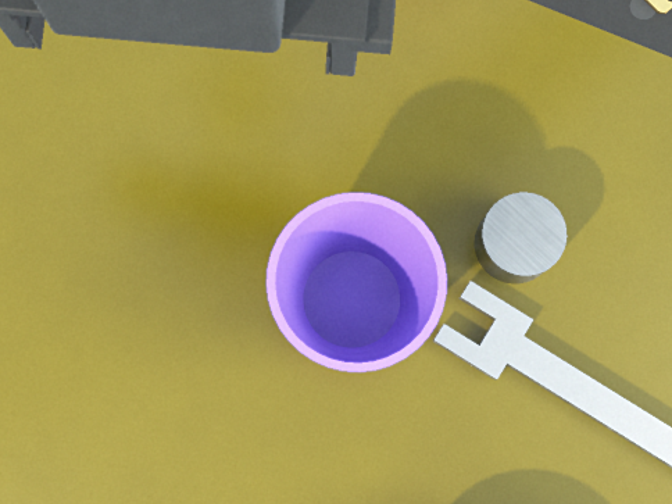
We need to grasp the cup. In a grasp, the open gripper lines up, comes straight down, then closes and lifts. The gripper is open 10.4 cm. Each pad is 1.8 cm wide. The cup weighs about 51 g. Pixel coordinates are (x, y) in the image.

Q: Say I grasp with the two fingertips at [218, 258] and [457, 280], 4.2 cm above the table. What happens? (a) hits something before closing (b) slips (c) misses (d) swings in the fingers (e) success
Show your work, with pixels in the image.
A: Way in: clear.
The fingers overlap it by 3.3 cm from their tips.
Width at the pads: 6.9 cm
Once gripped, the pads press on it head-on.
Weight: about 51 g
Center of mass: [353, 292], 0.9 cm horizontally from the middle of where it's gripped
The pads can hold that.
Answer: e
